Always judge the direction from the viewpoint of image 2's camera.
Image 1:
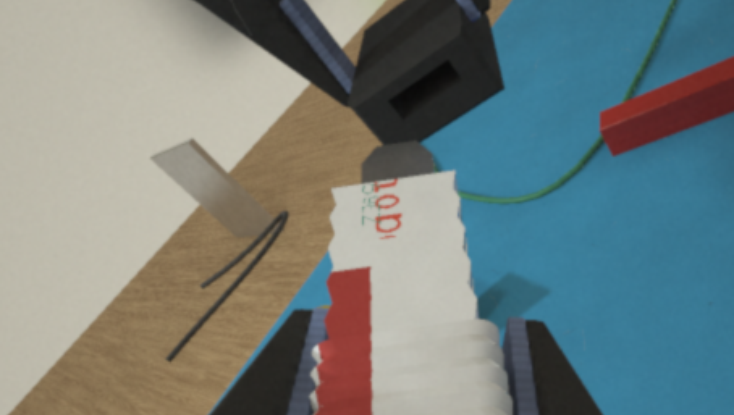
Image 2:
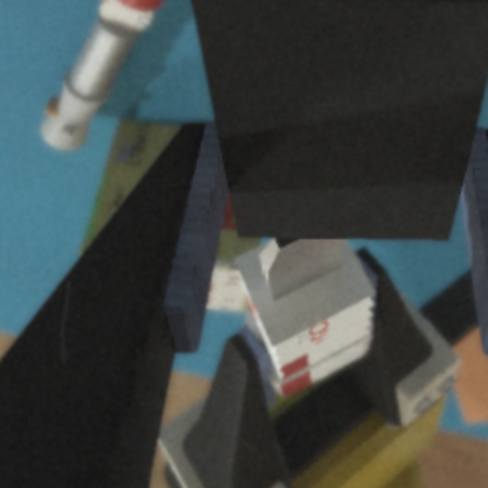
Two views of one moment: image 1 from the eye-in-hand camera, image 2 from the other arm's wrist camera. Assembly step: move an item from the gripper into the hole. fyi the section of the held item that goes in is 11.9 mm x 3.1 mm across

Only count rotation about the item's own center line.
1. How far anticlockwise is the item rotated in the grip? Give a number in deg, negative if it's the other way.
-10
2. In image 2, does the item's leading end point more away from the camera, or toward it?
toward
